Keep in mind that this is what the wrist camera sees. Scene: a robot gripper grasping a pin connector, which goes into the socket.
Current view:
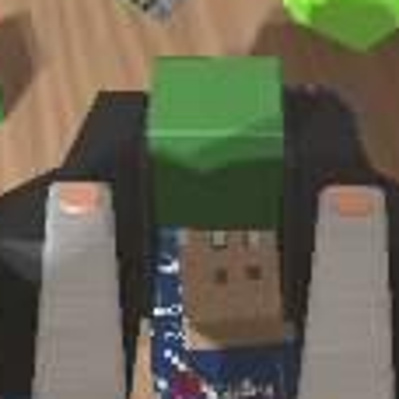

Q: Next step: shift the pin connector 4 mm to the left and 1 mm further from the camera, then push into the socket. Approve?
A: No. That move goes the wrong way. Tilt the pin connector's back end 3° to the left, pivoting on its leading end. Twist it 5° anticlockwise, as seen from its back end. Shift the pin connector 4 mm to the right and 1 mm further from the camera. Then push it straight in.
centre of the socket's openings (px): (252, 255)
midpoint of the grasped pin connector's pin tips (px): (218, 223)
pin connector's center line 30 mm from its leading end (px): (216, 106)
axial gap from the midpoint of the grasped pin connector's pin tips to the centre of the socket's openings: 13 mm
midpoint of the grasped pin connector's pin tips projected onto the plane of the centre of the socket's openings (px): (224, 264)
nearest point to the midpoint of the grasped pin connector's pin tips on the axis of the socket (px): (248, 214)
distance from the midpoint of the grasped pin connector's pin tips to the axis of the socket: 5 mm
